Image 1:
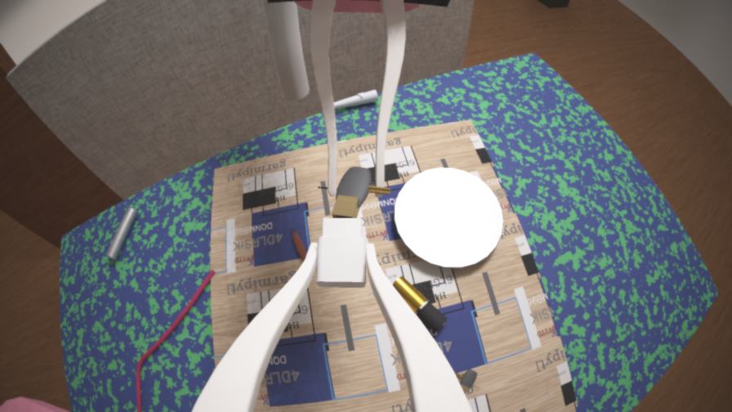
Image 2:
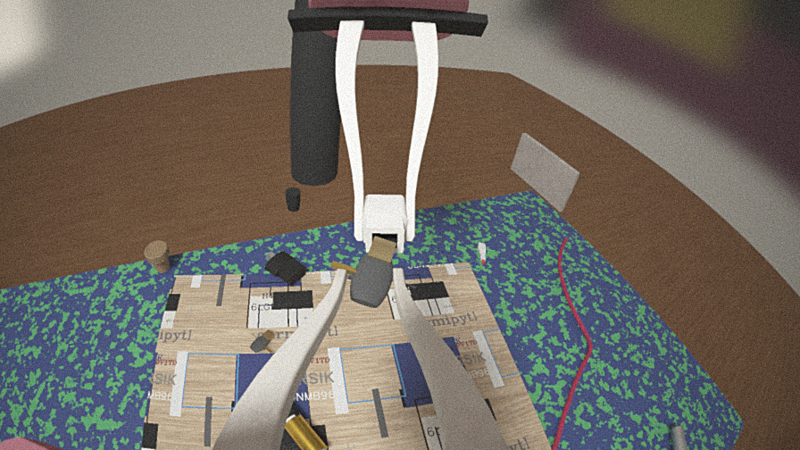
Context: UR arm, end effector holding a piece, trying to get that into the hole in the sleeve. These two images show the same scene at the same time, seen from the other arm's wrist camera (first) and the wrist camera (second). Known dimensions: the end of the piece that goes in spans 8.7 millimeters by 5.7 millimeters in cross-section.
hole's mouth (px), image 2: (384, 240)
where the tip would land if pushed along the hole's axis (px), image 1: (342, 223)
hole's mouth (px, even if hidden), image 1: (342, 223)
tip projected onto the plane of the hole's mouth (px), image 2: (384, 241)
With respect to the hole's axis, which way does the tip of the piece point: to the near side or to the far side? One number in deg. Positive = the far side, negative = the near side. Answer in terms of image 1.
-13
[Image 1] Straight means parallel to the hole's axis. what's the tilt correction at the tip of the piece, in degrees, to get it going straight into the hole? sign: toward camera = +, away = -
-13°
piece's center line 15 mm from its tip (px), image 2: (373, 274)
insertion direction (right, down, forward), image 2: [-0.03, -0.54, 0.84]
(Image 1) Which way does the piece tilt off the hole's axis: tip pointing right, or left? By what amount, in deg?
15° left
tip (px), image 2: (384, 243)
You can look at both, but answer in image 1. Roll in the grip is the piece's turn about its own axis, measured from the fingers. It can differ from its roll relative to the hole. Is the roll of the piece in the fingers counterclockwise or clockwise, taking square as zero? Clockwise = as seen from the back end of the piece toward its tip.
clockwise
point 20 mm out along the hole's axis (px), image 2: (385, 274)
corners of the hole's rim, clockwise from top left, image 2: (371, 233), (397, 233), (397, 248), (371, 247)
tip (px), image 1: (342, 219)
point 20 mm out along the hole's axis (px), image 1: (343, 177)
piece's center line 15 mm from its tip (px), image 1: (352, 190)
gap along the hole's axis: 1.7 mm
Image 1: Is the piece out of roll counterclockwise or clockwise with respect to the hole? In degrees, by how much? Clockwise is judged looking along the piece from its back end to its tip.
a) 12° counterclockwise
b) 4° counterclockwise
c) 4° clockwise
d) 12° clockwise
d
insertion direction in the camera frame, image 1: [0.00, 0.93, -0.37]
